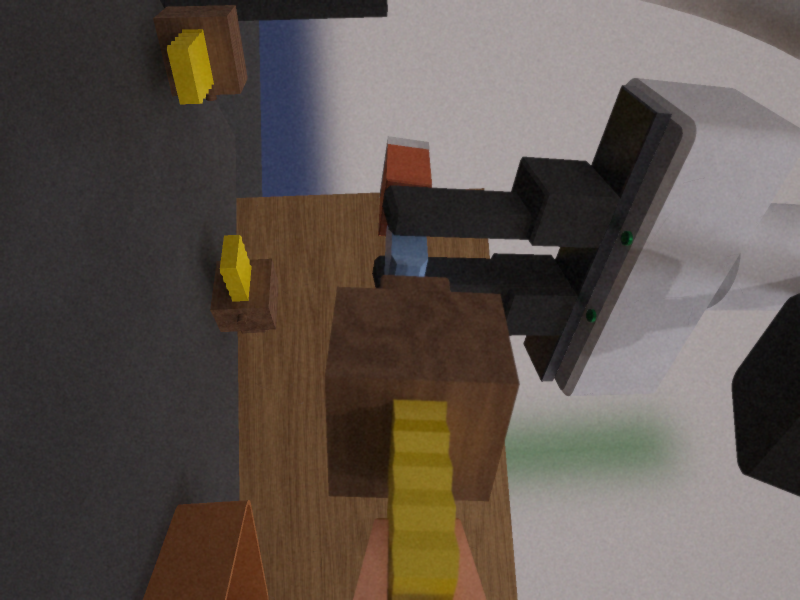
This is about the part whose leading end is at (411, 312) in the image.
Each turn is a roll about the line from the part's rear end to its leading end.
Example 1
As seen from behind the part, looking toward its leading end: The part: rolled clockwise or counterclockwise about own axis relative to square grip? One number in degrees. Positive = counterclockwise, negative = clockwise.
-3
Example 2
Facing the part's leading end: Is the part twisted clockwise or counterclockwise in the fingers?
counterclockwise
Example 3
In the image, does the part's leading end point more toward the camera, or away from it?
away
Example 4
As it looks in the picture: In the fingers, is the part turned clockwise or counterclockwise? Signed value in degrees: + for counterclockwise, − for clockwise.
-3
